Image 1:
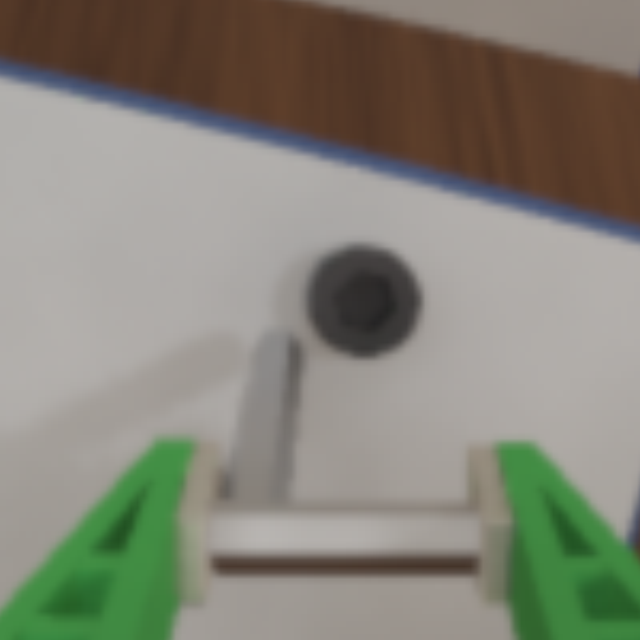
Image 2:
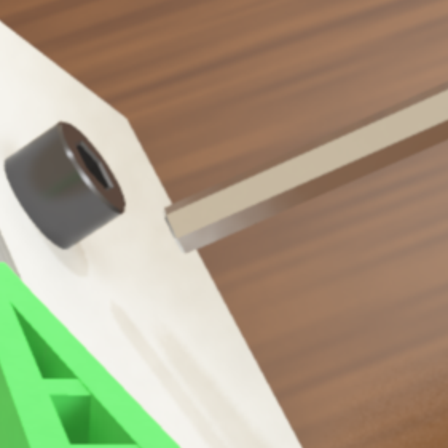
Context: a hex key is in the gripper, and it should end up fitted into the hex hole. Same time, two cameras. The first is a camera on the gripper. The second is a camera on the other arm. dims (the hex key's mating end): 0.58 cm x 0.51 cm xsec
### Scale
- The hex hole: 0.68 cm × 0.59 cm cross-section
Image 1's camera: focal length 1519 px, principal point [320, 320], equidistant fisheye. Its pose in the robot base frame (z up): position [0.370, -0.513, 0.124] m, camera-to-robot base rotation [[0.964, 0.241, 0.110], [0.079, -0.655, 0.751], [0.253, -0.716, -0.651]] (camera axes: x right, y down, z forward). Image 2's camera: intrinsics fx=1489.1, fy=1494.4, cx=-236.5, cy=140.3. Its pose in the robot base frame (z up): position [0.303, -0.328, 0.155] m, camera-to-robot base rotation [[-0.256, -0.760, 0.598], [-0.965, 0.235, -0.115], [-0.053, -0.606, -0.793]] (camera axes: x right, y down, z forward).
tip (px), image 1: [278, 351]
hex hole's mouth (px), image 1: [366, 302]
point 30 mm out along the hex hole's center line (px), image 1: [405, 326]
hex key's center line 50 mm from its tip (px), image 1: [250, 533]
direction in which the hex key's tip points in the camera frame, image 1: [0.02, -0.27, 0.96]
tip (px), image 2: [172, 231]
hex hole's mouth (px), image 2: [94, 165]
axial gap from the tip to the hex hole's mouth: 2.5 mm
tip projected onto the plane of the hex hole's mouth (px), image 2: [153, 243]
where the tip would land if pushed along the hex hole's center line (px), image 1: [276, 348]
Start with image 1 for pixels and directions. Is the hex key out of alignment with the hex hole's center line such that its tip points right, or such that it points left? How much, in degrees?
right, 6.2°
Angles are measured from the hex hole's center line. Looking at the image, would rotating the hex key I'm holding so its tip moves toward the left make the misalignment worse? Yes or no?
No
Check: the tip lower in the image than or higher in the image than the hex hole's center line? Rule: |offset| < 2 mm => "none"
lower
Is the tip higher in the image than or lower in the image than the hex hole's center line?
lower
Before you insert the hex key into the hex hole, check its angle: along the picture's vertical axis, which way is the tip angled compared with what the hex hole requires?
Up
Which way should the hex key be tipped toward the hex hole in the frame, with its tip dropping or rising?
dropping
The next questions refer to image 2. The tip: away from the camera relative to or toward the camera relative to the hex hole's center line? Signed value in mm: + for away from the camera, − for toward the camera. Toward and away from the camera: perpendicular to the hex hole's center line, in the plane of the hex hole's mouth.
2.2
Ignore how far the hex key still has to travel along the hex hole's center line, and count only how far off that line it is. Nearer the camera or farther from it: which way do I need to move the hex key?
Nearer the camera.
